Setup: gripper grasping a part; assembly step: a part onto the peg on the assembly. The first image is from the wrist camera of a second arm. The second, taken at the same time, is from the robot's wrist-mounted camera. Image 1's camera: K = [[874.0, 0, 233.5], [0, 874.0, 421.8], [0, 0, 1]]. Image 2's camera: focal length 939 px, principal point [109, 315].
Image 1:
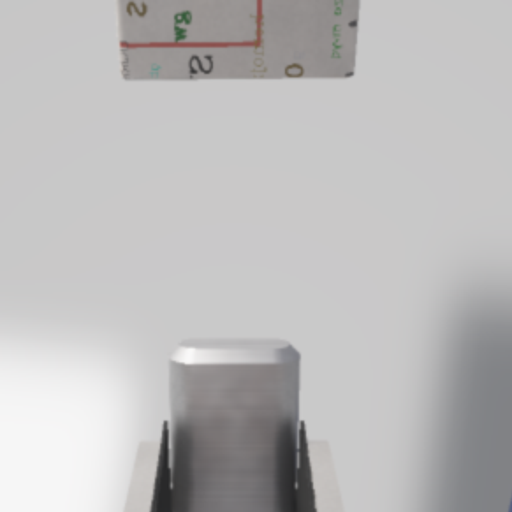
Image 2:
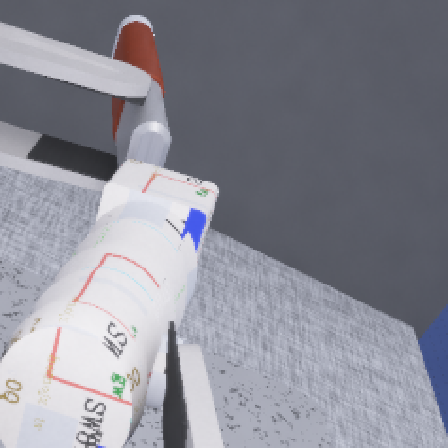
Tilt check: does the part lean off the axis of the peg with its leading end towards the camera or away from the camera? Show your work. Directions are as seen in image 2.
Leading end at [153, 241]
50 mm back along its center line: [97, 342]
If it were straight, that would be at [168, 362]
The difference has a component of 23.6 px towards the camera
At about 4.68 px/mm, that's 23.6 / 4.68 = 5.0 mm
Its back end leans asin(5.0 / 50) = 6° that way, so its leading end points away from the camera
So: away
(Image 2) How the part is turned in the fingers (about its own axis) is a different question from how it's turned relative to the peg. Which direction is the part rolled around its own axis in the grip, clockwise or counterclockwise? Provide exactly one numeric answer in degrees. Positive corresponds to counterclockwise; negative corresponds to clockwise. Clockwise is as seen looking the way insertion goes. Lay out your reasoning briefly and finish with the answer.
Across its leading end, its midline runs from [108, 227] to [199, 255]
Square in the fingers, that would run from [107, 235] to [201, 247]
So it's rolled about 11° clockwise
So: -11
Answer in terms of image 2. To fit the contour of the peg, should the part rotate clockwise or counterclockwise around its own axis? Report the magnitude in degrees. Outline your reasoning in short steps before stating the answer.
Across its leading end, its midline runs from [108, 227] to [199, 255]
Matched to the peg, that would run from [108, 225] to [199, 257]
So it's rolled about 2° counterclockwise
So: clockwise, 2 degrees
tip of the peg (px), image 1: [234, 343]
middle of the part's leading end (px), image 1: [235, 60]
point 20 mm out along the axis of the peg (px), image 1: [234, 228]
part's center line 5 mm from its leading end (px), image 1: [235, 25]
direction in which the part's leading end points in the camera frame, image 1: [0.00, 0.80, 0.60]
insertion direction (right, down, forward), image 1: [0.00, 0.93, 0.36]
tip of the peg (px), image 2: [145, 165]
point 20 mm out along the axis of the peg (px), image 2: [148, 195]
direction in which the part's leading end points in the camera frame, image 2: [0.25, -0.43, 0.87]
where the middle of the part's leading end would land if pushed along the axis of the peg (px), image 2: [144, 166]
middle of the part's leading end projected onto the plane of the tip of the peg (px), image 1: [235, 343]
